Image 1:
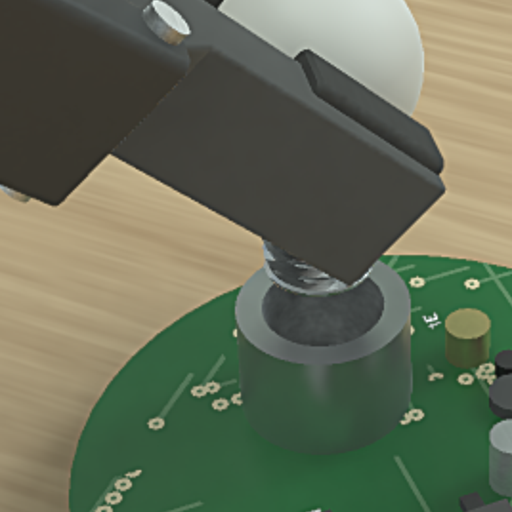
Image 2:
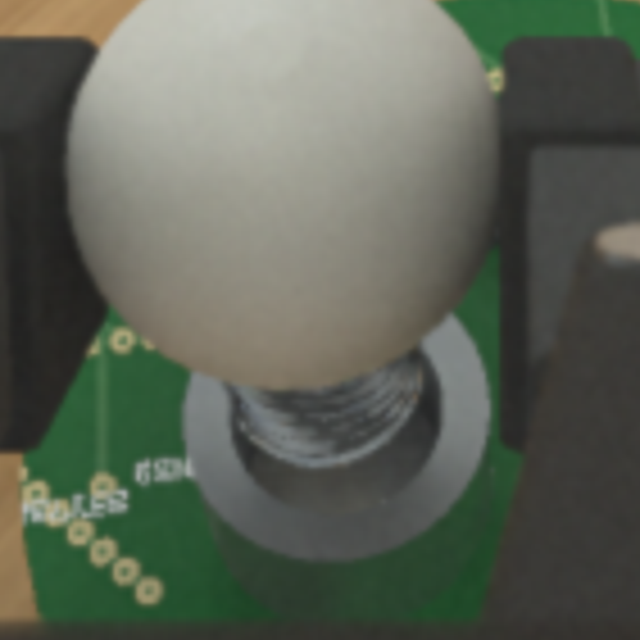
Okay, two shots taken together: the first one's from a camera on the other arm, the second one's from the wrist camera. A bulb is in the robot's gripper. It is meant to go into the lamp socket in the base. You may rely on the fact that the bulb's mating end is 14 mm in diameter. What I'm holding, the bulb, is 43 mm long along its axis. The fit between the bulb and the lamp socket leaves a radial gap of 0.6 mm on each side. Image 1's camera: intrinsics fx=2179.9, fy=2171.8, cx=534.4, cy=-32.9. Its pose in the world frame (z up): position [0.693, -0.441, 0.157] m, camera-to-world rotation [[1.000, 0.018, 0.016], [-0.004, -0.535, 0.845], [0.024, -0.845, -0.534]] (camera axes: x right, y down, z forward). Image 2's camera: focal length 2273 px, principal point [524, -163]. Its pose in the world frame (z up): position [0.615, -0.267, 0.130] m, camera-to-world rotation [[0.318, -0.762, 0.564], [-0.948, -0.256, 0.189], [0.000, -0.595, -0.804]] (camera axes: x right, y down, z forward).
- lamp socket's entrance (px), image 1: [323, 304]
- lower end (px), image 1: [319, 263]
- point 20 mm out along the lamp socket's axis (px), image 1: [318, 178]
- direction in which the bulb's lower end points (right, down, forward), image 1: [-0.03, 0.85, 0.53]
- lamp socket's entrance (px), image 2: [336, 409]
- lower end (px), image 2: [325, 375]
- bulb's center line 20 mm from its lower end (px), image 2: [302, 242]
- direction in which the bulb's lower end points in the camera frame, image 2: [0.00, 0.60, 0.80]
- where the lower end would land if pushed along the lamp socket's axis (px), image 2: [331, 412]
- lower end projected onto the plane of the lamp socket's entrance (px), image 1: [320, 303]
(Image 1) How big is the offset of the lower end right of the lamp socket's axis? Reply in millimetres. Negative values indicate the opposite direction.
-0.3
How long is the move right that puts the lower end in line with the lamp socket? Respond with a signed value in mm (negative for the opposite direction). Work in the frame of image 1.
0.3
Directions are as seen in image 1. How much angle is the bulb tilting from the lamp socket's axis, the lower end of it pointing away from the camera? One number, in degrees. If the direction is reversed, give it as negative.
0
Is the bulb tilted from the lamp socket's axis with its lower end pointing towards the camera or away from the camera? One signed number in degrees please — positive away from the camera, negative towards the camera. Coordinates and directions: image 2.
0
